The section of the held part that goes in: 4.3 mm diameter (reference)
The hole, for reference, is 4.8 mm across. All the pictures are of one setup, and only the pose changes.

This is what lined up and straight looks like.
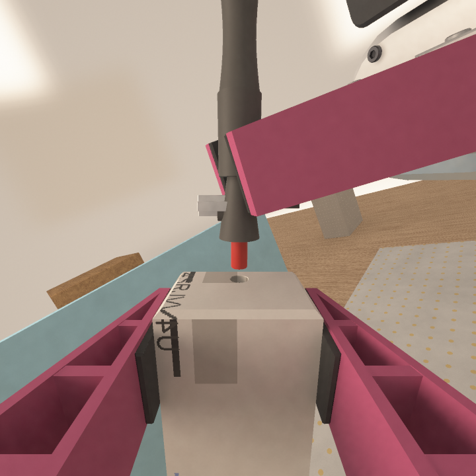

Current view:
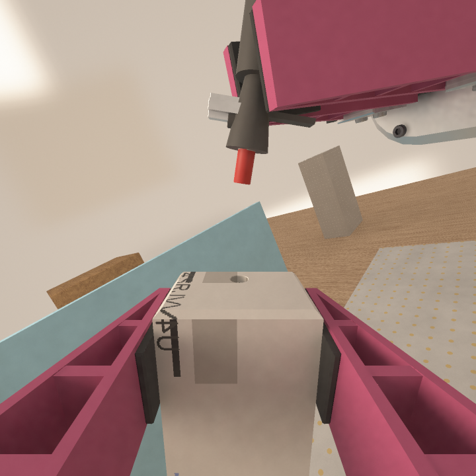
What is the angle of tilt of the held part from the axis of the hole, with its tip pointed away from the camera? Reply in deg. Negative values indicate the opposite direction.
1.5
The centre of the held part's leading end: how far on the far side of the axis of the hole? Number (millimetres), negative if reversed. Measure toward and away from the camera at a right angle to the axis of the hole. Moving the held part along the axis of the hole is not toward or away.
2
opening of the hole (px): (239,278)
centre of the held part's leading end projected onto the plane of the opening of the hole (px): (241,276)

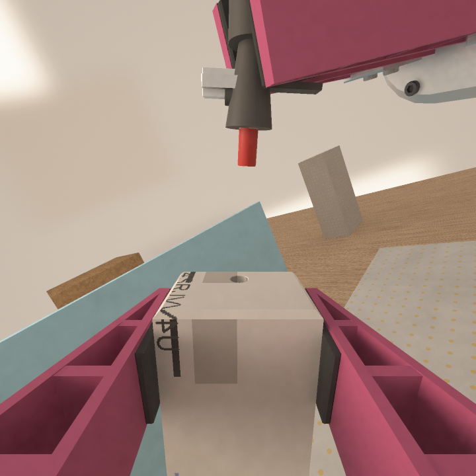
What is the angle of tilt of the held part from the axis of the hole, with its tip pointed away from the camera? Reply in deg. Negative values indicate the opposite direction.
7.0
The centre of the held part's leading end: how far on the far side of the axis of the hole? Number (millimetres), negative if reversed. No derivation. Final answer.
-1
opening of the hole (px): (239,278)
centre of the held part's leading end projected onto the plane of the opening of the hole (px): (245,280)

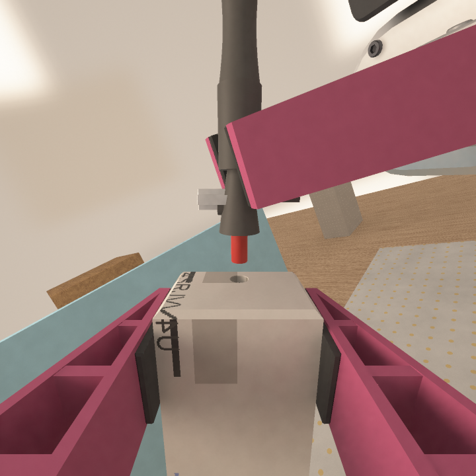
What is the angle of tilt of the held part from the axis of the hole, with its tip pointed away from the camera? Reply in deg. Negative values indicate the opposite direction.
0.2
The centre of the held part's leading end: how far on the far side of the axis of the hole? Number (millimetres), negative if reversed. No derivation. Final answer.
0
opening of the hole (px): (239,278)
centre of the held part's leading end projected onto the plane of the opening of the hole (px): (239,278)

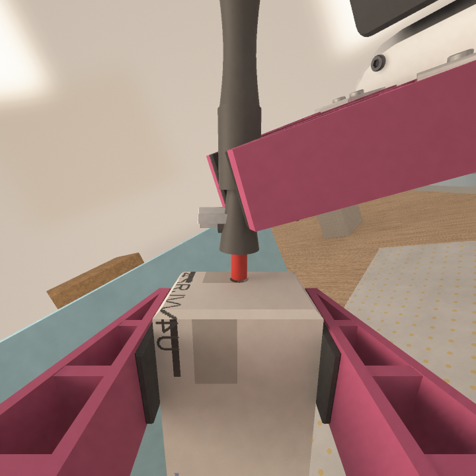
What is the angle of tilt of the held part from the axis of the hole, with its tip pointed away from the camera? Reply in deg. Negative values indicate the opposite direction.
0.1
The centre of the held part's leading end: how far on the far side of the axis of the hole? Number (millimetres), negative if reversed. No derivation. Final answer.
0
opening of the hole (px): (239,278)
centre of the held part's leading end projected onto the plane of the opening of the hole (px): (239,278)

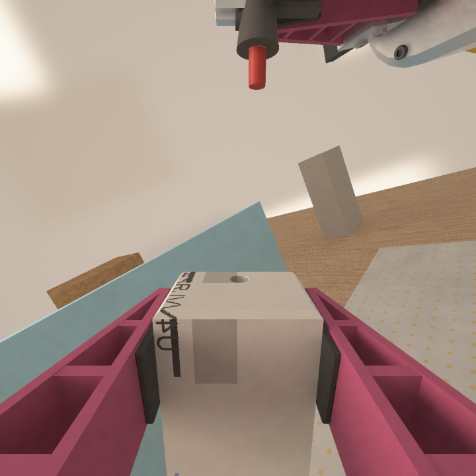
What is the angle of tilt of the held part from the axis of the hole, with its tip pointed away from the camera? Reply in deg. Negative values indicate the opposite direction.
0.0
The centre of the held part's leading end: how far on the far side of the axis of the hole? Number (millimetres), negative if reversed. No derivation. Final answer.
8
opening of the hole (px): (239,278)
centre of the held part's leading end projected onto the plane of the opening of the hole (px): (253,268)

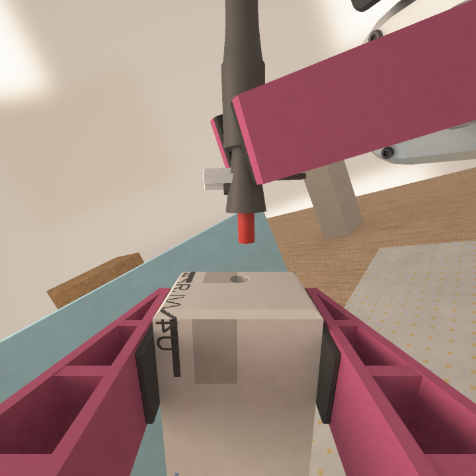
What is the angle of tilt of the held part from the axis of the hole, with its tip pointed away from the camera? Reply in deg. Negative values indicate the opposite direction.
-2.3
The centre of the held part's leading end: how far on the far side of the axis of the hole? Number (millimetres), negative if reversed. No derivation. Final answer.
1
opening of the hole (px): (239,278)
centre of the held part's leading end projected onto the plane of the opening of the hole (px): (246,277)

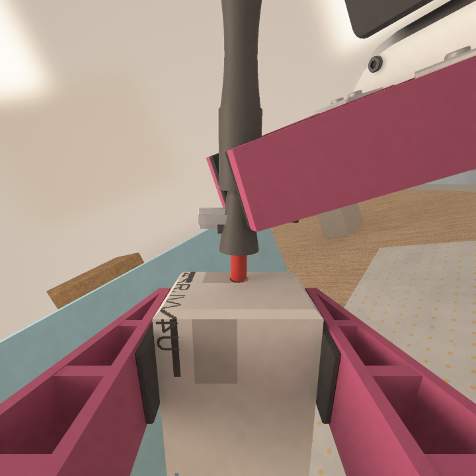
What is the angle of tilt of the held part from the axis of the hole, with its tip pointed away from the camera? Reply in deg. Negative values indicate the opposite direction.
0.5
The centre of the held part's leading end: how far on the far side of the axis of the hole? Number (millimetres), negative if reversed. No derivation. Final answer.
0
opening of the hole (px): (239,278)
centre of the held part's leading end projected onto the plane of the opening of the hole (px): (238,278)
